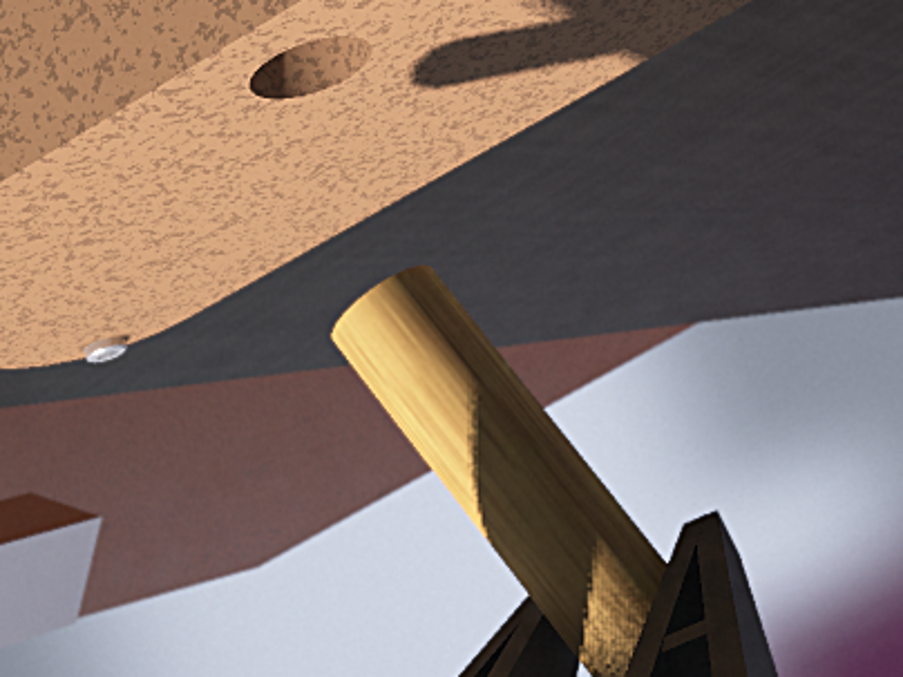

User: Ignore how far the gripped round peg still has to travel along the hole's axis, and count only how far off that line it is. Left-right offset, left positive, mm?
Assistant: 1.7 mm
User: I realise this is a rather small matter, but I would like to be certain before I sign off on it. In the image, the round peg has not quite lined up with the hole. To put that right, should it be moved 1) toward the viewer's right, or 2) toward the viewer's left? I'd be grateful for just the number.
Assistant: 1
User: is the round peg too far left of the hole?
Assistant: yes
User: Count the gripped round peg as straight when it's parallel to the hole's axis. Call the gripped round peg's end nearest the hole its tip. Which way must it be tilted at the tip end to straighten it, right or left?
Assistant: right
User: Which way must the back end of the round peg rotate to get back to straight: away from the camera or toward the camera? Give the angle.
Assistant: Away from the camera, 5°
